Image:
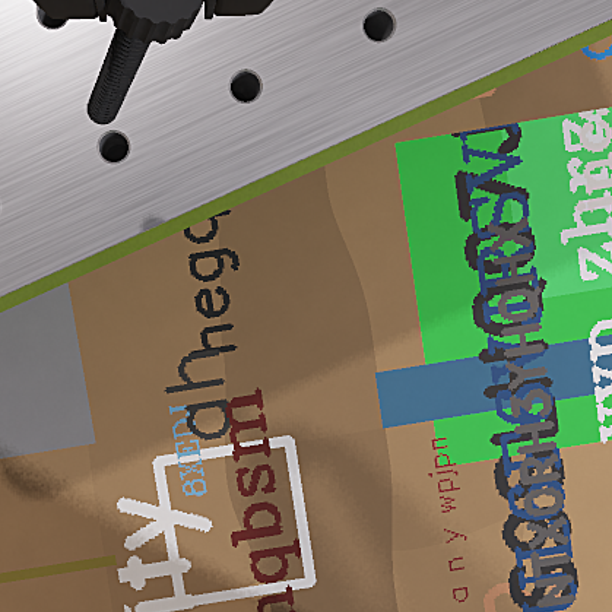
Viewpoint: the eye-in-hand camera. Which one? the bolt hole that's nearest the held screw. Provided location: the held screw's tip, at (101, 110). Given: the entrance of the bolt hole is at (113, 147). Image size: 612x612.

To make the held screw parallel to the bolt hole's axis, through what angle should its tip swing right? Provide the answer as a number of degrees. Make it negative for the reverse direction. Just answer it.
+13

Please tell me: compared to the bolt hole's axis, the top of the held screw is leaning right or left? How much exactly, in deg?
Right, 13 degrees

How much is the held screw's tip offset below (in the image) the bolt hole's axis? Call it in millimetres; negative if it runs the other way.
-2.1

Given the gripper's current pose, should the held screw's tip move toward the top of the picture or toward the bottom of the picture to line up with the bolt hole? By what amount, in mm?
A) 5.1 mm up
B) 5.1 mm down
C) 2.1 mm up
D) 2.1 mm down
D

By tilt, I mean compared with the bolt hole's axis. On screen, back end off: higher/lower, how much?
Higher, 15°

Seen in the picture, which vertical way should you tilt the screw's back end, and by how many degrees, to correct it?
Down, 15°
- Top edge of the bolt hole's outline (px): (113, 132)
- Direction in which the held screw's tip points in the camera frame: [-0.23, 0.18, 0.96]
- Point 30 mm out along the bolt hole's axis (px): (104, 128)
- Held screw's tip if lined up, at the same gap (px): (102, 124)
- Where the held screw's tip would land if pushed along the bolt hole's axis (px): (113, 136)
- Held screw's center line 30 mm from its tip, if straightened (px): (86, 76)
